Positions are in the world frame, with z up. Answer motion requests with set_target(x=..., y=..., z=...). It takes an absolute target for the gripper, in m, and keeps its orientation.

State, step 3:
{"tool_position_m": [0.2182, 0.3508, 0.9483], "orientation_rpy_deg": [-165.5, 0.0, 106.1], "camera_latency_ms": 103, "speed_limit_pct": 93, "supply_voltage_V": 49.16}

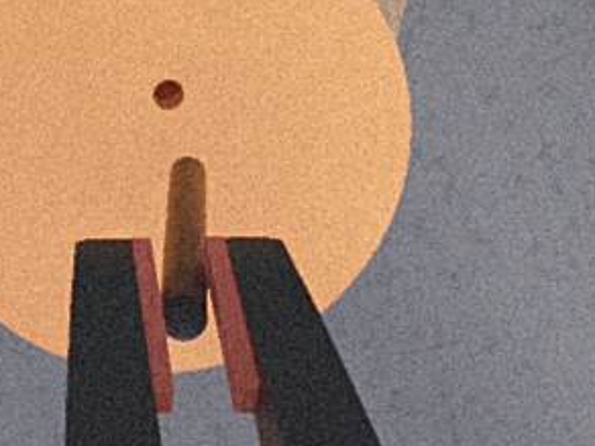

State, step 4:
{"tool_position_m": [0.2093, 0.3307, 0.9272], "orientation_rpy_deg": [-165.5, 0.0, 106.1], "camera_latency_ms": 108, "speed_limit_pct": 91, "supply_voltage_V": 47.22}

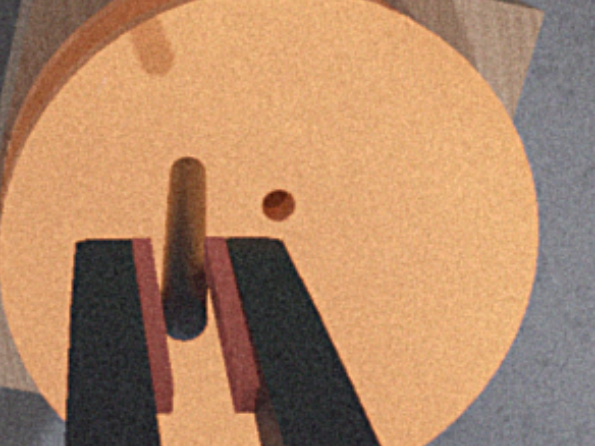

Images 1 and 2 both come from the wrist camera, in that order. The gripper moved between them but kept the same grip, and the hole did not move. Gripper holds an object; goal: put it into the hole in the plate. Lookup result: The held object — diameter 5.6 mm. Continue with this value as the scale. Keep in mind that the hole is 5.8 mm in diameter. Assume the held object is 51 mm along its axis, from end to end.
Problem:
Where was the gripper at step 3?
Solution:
[0.2182, 0.3508, 0.9483]
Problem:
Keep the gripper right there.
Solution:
set_target(x=0.2093, y=0.3307, z=0.9272)
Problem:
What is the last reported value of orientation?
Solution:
[-165.5, 0.0, 106.1]
